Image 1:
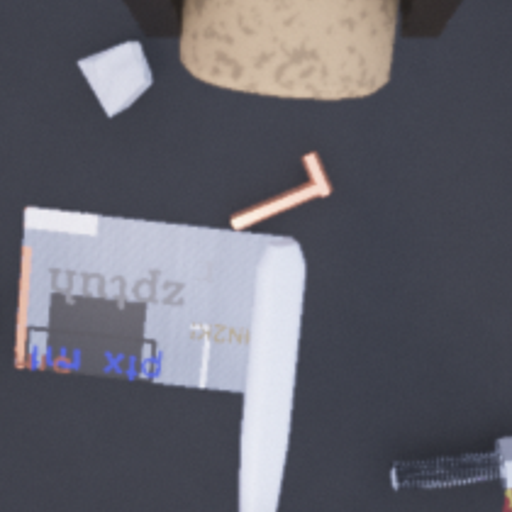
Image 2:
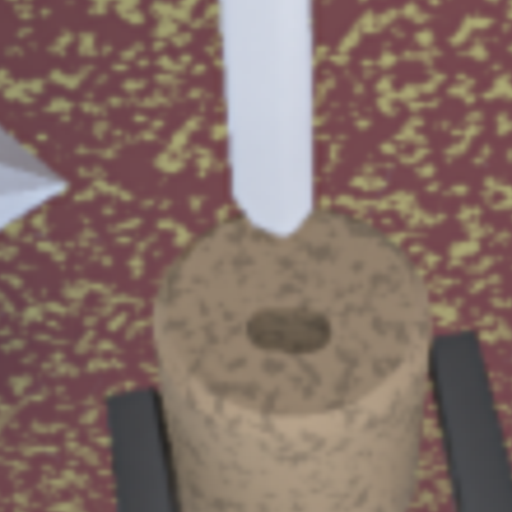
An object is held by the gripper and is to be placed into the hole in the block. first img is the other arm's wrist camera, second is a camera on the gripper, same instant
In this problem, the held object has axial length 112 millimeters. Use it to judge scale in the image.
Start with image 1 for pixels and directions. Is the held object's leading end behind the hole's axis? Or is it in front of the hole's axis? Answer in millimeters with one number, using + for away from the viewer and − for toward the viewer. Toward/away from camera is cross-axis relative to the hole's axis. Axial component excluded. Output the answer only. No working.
-2.5
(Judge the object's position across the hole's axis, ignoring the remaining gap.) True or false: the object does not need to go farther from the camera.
False
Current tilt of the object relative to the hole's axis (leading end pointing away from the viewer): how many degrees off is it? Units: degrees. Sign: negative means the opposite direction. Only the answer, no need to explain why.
-1
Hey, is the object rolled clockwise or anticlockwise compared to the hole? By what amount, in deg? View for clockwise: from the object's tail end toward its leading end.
22 degrees clockwise
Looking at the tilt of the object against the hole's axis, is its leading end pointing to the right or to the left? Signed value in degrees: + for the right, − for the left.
0
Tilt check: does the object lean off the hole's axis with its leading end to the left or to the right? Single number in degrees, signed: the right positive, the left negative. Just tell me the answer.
0
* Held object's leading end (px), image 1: [283, 243]
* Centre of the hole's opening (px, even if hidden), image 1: [288, 82]
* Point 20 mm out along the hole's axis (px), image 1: [275, 208]
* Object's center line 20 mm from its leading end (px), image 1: [272, 358]
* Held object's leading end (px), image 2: [274, 220]
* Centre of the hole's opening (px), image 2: [288, 329]
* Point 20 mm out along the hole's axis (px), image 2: [287, 225]
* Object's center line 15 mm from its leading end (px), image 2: [270, 124]
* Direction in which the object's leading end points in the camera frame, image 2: [0.04, 0.61, 0.79]
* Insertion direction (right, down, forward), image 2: [0.03, 0.60, 0.80]
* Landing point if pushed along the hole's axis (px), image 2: [277, 350]
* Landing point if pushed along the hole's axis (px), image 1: [299, 86]
